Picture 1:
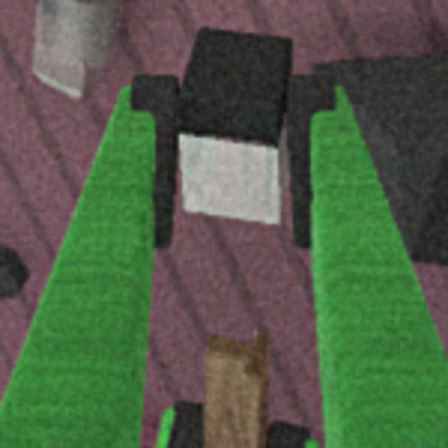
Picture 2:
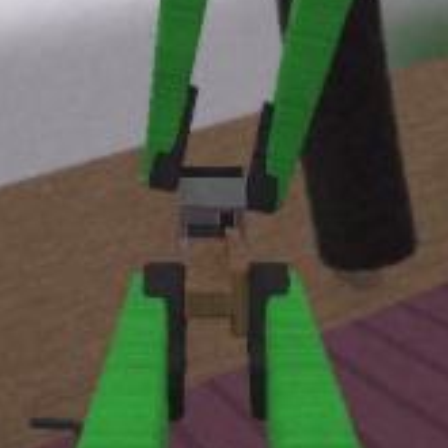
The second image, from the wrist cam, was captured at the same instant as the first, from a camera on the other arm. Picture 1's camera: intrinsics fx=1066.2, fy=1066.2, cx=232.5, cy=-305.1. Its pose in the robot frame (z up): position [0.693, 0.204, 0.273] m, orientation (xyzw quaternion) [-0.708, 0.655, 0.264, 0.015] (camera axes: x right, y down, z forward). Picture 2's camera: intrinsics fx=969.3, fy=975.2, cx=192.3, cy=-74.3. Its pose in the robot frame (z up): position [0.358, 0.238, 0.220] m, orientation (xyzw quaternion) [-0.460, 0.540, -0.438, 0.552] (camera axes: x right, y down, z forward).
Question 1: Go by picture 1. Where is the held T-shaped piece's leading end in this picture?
[236, 347]
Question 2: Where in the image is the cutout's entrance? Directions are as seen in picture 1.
[240, 179]
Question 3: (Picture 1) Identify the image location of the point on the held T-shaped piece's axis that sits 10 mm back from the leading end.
[235, 400]
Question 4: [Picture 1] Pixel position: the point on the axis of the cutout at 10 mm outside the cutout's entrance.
[242, 224]
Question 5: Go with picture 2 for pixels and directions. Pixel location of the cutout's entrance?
[211, 237]
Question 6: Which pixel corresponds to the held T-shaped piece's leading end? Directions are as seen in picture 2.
[213, 254]
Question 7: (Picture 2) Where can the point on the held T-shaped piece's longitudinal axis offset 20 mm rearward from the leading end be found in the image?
[215, 277]
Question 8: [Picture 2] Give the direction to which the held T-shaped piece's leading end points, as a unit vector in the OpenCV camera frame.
[0.01, 0.15, 0.99]
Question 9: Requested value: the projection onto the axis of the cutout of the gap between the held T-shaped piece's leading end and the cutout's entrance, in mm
28.0
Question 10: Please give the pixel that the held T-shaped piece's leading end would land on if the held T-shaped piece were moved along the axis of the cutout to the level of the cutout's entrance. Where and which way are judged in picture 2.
[213, 198]
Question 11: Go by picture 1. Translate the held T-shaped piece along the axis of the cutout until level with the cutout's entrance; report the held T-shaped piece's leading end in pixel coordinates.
[231, 226]
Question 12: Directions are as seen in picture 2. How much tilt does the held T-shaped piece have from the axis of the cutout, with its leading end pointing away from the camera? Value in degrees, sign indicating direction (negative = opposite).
14
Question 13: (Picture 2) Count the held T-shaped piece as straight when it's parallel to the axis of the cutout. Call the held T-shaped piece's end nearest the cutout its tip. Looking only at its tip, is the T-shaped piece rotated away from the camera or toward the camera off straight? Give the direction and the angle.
Away from the camera, 14°
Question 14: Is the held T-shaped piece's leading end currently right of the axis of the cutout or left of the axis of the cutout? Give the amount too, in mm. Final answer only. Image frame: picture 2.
0.4 mm right
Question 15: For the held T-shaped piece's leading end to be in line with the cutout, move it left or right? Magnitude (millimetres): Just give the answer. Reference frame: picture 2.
0.4 mm left
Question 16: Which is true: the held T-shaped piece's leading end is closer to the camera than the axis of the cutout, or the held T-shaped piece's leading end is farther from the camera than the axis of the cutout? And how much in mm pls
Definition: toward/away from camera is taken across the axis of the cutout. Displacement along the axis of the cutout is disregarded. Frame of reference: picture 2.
8.5 mm closer
